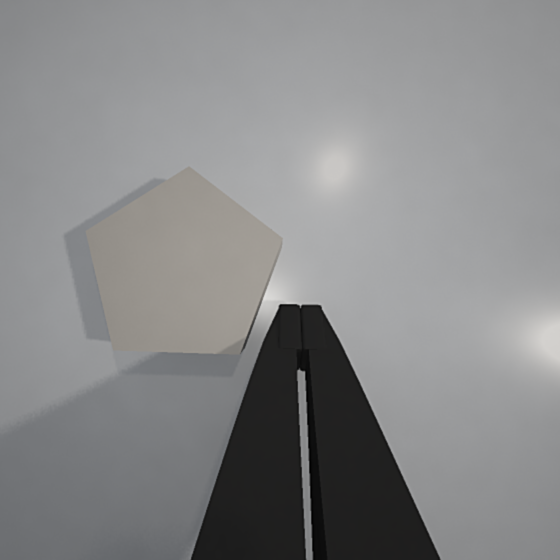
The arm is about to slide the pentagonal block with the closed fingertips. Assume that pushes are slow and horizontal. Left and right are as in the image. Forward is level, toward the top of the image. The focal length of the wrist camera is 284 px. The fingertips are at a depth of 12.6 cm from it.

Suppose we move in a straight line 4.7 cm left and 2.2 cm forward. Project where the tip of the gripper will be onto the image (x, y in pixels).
(193, 267)

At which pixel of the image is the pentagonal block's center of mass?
(189, 269)

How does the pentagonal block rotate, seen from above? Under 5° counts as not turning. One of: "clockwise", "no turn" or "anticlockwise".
no turn
